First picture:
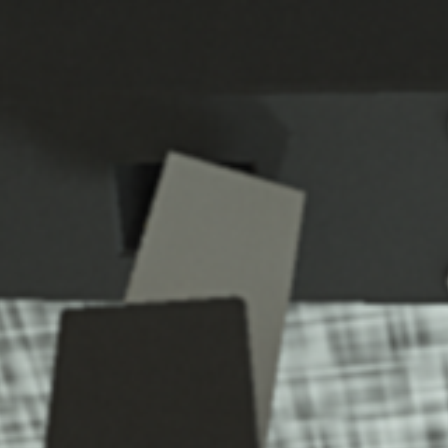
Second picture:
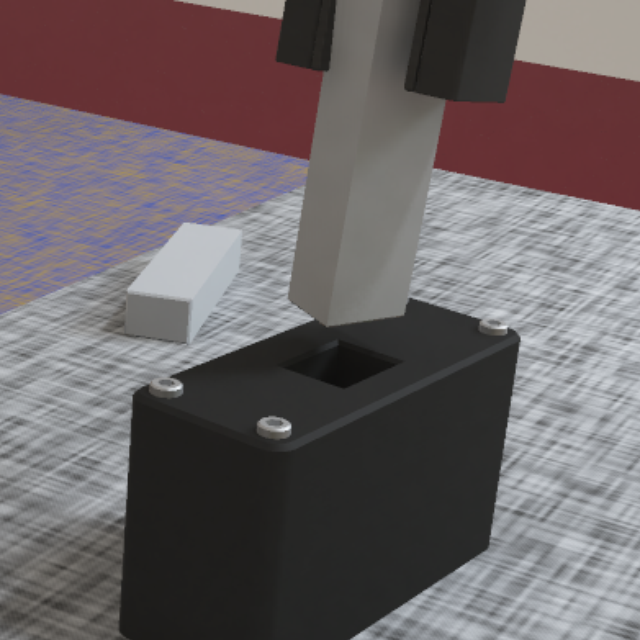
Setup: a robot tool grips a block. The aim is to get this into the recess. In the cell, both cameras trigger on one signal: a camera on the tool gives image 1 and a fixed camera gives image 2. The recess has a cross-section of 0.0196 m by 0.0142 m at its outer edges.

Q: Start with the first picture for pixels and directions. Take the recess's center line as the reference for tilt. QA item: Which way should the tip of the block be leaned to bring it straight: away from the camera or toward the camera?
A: The tip should be leaned 5.2° away from the camera.
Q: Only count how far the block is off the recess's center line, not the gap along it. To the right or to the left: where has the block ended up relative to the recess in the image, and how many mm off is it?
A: To the right, 5 mm
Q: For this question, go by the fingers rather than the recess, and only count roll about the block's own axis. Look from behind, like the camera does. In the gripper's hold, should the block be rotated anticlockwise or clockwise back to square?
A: It should be rotated anticlockwise by 19.6 degrees.
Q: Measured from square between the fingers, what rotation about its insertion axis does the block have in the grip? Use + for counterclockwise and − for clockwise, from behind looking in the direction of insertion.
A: -19.6°
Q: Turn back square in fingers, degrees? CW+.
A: -19.6°
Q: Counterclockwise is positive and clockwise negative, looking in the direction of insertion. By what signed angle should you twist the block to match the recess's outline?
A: +19.6°
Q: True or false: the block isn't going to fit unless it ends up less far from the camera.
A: False
